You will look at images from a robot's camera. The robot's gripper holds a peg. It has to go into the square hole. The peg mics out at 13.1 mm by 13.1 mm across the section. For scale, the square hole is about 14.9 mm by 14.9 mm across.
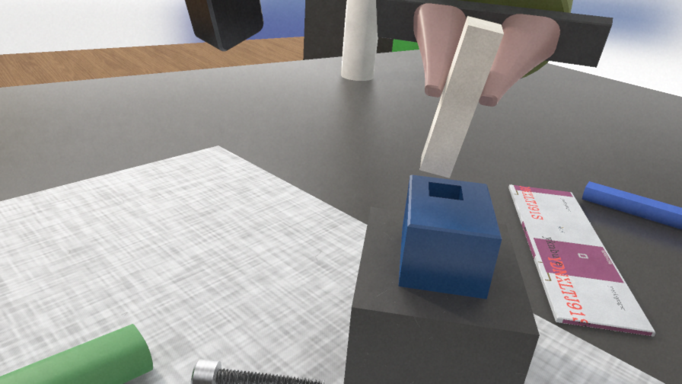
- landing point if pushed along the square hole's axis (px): (431, 188)
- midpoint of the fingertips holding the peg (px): (459, 96)
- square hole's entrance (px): (445, 190)

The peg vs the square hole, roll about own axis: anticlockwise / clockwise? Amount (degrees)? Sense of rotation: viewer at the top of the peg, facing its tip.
clockwise, 2°

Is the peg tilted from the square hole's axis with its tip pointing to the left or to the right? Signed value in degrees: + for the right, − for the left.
-9

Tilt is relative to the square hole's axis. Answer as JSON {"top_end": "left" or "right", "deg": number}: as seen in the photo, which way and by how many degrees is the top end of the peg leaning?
{"top_end": "right", "deg": 9}
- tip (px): (435, 166)

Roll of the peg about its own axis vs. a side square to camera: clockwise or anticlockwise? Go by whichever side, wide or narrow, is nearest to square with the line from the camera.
anticlockwise
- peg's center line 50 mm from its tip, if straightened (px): (454, 50)

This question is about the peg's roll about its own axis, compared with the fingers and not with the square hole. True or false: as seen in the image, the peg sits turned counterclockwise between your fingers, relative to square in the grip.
True

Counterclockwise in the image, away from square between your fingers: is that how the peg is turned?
Yes
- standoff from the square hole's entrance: 10.7 mm

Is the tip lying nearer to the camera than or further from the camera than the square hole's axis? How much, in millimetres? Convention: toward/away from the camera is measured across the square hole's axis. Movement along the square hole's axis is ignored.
0.0 mm
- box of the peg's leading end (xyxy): [419, 155, 449, 178]

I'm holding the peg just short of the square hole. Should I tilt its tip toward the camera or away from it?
Toward the camera.

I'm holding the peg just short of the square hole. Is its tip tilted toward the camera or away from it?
Away from the camera.
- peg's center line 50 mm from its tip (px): (473, 57)
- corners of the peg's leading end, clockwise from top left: (421, 155), (449, 163), (449, 178), (419, 170)
